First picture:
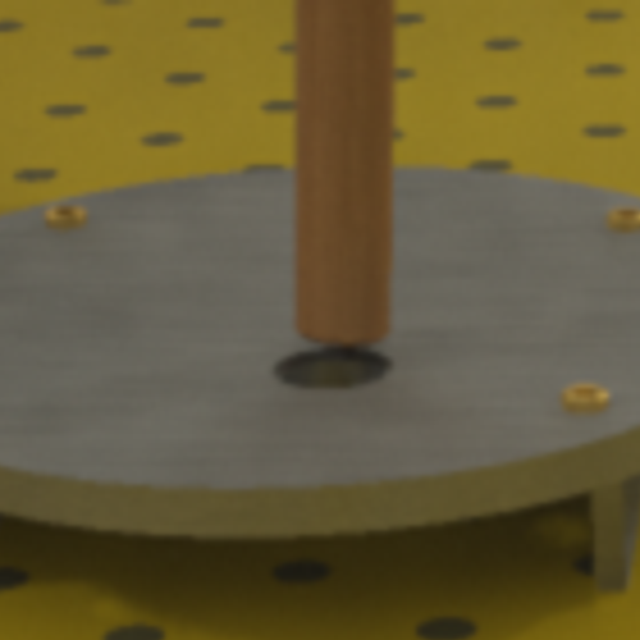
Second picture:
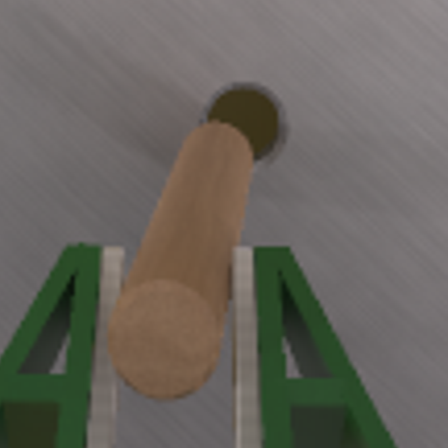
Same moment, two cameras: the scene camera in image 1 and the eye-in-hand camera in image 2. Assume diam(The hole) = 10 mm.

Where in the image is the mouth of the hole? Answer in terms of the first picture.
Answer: (332, 368)

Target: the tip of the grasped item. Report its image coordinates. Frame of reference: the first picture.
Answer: (342, 335)

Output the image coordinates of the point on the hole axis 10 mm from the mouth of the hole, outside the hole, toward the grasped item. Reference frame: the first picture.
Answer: (324, 269)

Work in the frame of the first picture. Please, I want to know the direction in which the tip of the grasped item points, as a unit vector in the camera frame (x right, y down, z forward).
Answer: [-0.07, 0.89, 0.45]

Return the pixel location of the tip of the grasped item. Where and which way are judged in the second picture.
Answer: (216, 157)

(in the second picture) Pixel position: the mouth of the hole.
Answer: (243, 127)

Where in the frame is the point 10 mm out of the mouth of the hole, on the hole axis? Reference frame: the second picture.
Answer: (248, 146)

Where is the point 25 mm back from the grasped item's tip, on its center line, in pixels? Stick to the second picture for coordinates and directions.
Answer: (197, 224)

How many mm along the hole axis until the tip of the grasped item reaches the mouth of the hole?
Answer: 1.6 mm

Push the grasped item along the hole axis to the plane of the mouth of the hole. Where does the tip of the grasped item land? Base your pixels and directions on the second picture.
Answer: (216, 154)

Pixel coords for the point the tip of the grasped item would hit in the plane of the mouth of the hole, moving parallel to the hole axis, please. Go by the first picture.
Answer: (343, 350)

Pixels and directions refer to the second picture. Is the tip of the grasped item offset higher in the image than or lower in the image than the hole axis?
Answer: lower

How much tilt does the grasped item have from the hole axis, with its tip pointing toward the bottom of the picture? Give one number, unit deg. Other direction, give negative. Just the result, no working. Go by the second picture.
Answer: -1

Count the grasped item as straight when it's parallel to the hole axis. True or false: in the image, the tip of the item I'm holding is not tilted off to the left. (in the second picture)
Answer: True

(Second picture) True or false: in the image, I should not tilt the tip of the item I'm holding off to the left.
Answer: False

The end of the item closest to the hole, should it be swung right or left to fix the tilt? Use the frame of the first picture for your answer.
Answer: It should be swung right.

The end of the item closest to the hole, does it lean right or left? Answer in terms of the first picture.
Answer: It leans left.
